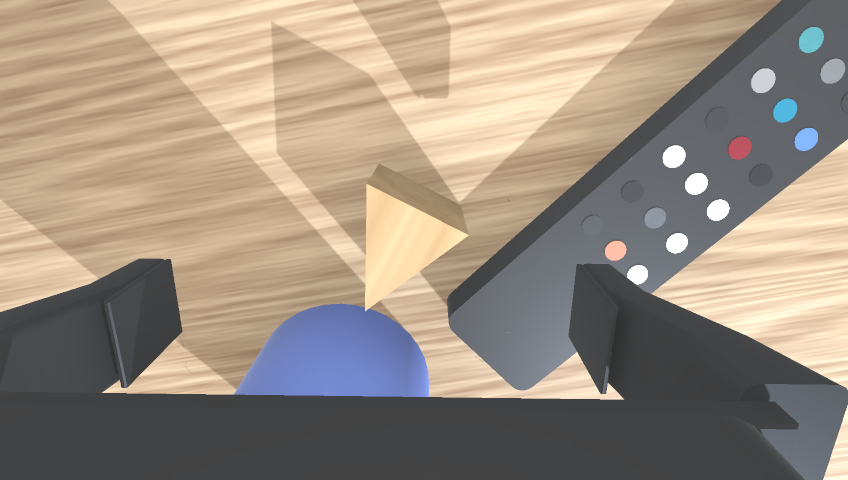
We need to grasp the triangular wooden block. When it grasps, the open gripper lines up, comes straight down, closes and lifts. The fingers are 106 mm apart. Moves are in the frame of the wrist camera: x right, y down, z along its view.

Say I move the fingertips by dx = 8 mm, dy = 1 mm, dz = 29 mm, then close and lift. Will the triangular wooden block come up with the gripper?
Yes.

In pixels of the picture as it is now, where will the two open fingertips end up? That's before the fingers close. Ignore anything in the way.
(246, 287) and (569, 291)

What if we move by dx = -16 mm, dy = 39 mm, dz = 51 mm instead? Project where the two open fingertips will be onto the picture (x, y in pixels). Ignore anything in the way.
(203, 385) and (487, 389)

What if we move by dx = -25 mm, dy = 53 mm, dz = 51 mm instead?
(178, 422) and (462, 426)

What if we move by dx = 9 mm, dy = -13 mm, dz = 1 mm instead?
(213, 249) and (605, 253)

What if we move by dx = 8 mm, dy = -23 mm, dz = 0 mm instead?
(205, 212) and (600, 216)

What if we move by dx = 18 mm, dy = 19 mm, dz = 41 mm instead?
(285, 337) and (586, 341)

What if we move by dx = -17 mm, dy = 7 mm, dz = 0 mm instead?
(115, 320) and (509, 325)

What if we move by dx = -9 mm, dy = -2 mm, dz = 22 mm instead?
(185, 281) and (522, 285)
